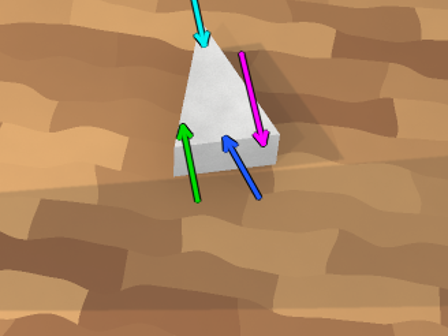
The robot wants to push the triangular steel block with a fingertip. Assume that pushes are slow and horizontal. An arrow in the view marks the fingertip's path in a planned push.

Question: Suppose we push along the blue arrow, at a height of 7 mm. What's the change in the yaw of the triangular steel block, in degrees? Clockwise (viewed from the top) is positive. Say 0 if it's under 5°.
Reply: 0
